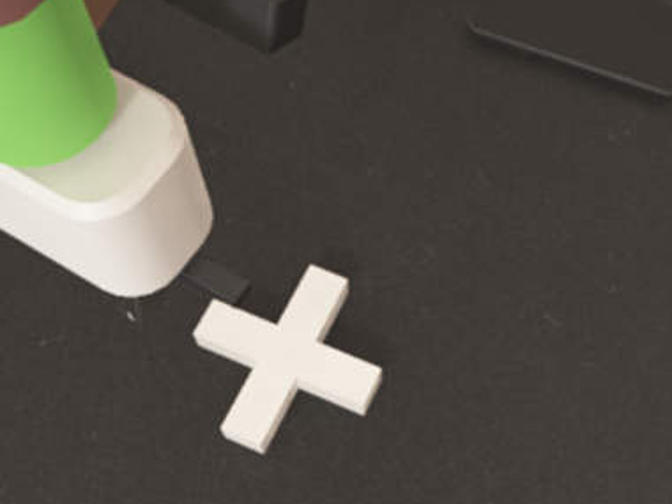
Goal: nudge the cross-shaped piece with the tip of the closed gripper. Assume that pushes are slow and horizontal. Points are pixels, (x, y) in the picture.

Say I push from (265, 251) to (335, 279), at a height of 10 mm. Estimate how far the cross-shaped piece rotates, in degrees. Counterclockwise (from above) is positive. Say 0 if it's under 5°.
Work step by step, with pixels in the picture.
In the picture, it goes mostly right.
The center of mass is at (287, 356).
The push's line passes above the center of mass.
Pushing right, above the center of mass, turns it clockwise.
Answer: -18
